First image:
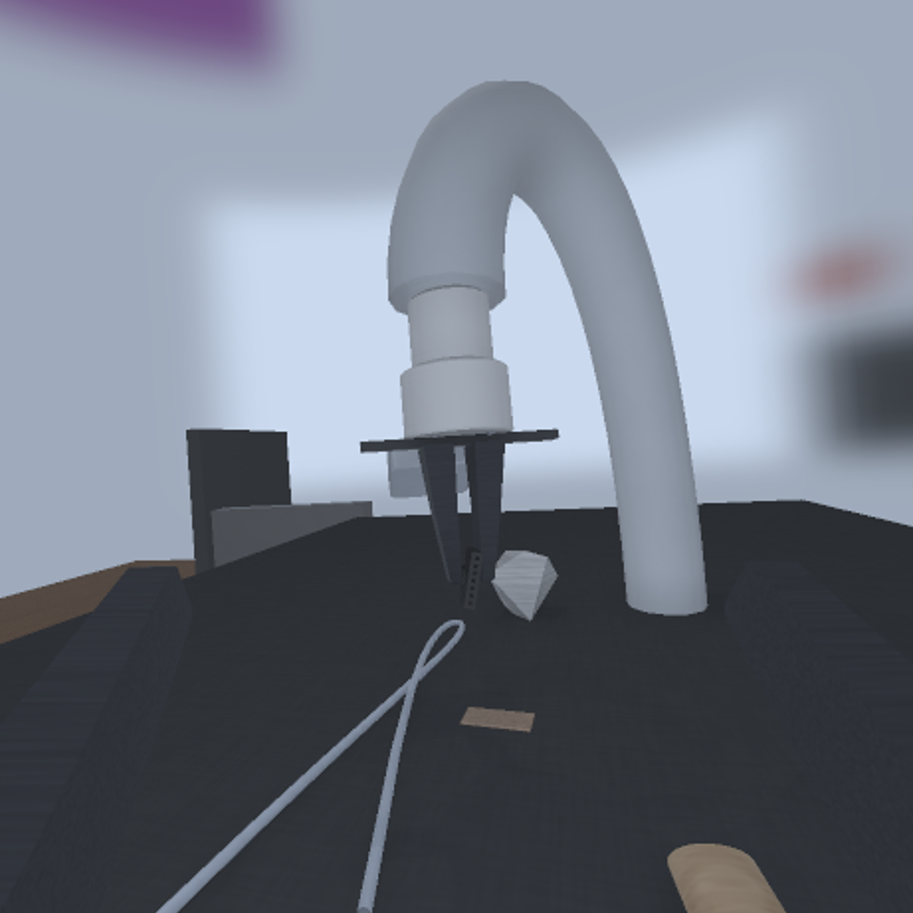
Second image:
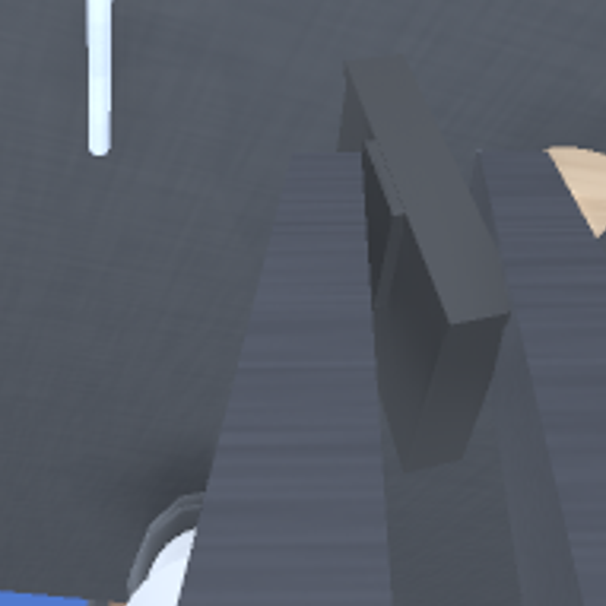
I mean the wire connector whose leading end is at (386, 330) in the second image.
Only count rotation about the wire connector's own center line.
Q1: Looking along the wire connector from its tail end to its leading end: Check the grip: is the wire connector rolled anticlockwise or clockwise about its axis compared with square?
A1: anticlockwise

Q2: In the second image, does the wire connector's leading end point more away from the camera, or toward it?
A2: away
